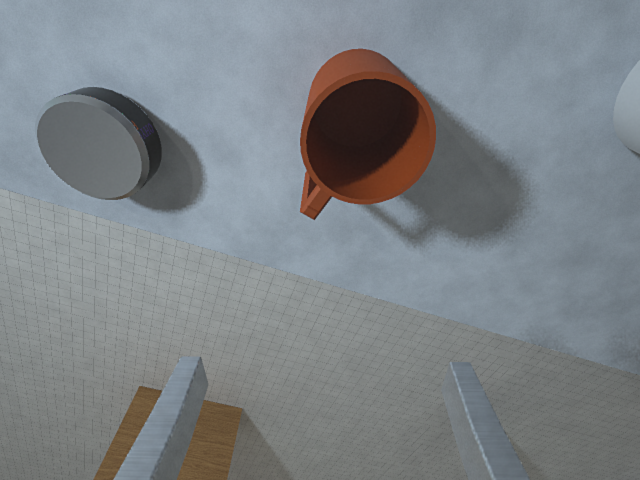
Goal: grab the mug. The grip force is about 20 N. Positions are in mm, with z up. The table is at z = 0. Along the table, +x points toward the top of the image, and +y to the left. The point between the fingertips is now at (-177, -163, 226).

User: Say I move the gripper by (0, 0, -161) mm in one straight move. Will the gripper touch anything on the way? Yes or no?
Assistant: Yes

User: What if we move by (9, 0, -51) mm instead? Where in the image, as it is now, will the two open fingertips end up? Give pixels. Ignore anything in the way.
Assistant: (235, 257) and (417, 260)
